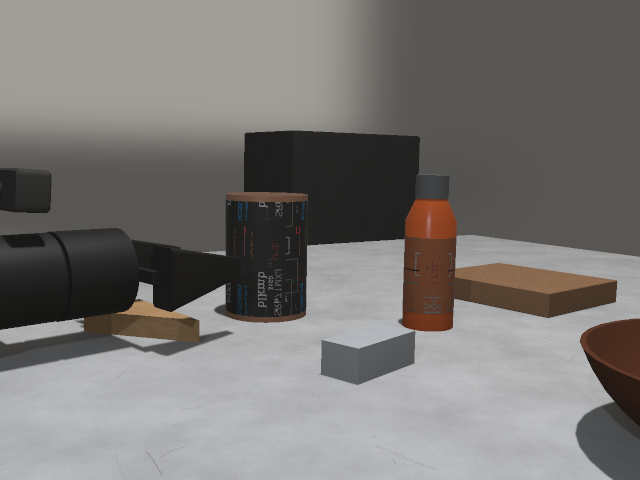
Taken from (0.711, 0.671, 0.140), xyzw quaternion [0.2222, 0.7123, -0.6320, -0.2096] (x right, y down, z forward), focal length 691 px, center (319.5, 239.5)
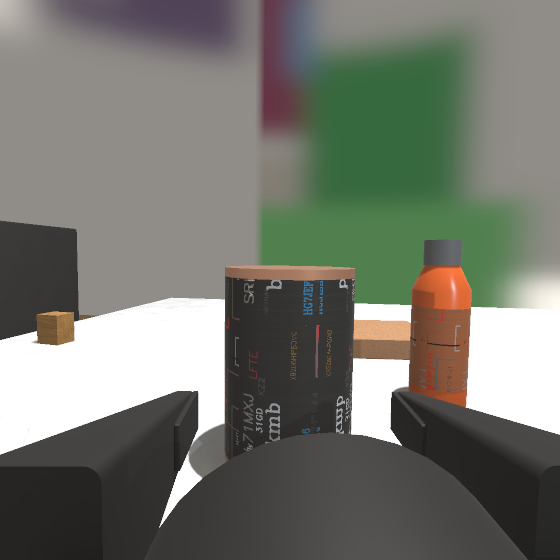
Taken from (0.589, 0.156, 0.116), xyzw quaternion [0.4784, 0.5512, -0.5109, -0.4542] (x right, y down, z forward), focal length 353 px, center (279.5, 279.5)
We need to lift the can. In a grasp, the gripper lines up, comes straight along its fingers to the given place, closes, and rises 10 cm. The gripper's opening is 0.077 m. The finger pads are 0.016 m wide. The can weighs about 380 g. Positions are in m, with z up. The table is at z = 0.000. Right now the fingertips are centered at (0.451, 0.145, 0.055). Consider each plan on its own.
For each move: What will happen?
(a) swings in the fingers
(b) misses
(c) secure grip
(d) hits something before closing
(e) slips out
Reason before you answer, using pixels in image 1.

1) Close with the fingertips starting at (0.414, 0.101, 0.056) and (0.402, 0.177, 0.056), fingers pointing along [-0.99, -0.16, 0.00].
Open fingertips: (221, 251) and (275, 260)
Their height above the table: 0.056 m
Way in: clear.
The fingers overlap it by 0.015 m from their tips.
They meet a corner or a slope.
That's too steep for friction to hold.
Answer: e

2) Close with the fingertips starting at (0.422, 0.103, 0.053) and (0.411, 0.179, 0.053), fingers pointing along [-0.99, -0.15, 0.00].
Open fingertips: (214, 254) and (268, 264)
Their height above the table: 0.053 m
Way in: clear.
The fingers overlap it by 0.006 m from their tips.
They meet a corner or a slope.
That's too steep for friction to hold.
Answer: e
